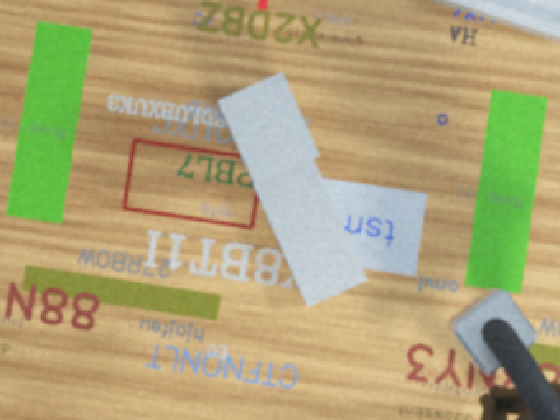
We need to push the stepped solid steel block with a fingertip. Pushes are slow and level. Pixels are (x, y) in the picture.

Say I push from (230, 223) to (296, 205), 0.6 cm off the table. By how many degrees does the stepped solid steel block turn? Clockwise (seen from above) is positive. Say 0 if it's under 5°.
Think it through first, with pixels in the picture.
In the picture, it goes mostly right.
The center of mass is at (278, 158).
The push's line passes below the center of mass.
Pushing right, below the center of mass, turns it counterclockwise.
Answer: -29
